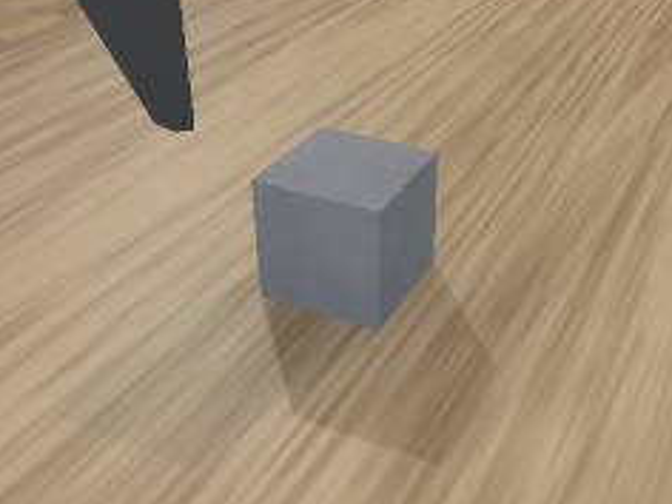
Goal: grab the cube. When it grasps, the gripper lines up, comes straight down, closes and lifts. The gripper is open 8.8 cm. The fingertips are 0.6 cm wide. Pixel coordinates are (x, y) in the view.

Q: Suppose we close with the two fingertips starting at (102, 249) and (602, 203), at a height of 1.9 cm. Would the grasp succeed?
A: No.
